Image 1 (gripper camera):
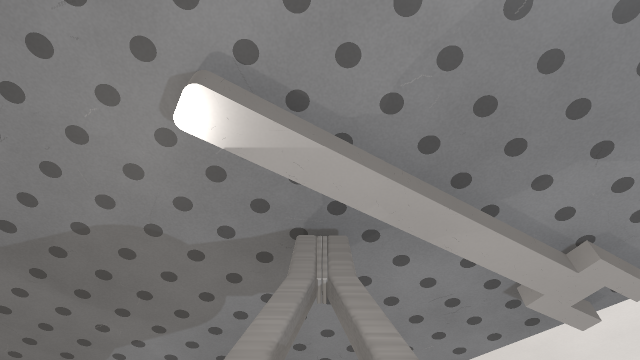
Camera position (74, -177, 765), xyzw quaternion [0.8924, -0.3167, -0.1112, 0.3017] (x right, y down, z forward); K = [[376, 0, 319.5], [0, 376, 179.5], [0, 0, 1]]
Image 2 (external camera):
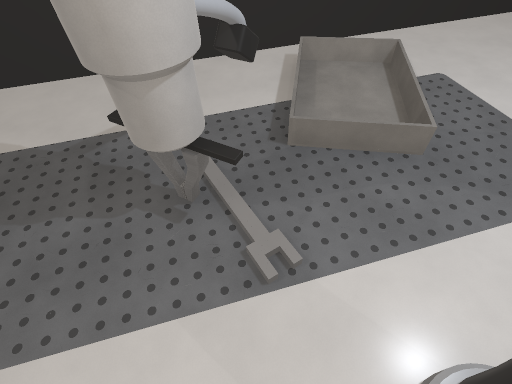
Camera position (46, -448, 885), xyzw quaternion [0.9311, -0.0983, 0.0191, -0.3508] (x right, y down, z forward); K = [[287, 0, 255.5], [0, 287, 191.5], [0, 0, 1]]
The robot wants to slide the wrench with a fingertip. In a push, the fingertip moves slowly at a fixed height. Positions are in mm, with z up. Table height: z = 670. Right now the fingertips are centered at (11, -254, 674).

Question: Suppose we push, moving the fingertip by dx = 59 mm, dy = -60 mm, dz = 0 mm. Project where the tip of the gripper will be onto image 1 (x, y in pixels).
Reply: (550, 266)

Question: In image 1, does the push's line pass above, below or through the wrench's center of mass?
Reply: Below it

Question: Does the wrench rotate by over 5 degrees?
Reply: Yes

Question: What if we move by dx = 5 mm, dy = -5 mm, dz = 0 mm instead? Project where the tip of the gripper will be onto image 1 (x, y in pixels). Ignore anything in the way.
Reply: (342, 250)
